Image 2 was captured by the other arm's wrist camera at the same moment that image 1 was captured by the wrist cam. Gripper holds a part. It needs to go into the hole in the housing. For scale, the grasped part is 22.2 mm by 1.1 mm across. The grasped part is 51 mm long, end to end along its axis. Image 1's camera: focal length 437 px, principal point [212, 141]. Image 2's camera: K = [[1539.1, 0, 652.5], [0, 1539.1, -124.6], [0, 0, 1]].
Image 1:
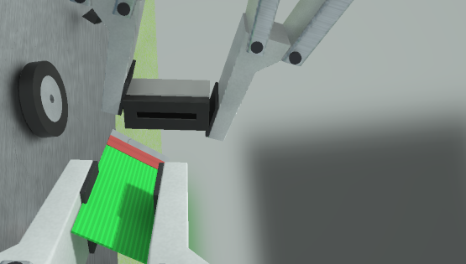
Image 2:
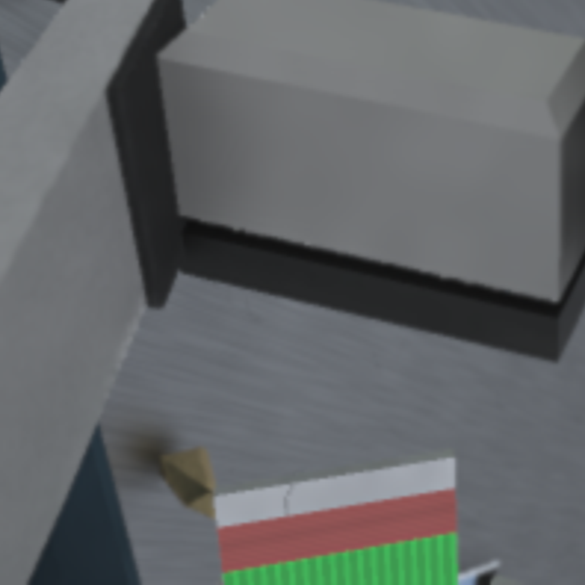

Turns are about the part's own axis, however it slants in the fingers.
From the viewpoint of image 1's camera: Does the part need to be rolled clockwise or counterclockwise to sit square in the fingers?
counterclockwise
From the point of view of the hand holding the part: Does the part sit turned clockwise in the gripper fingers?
yes
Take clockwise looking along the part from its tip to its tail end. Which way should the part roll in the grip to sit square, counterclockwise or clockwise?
clockwise
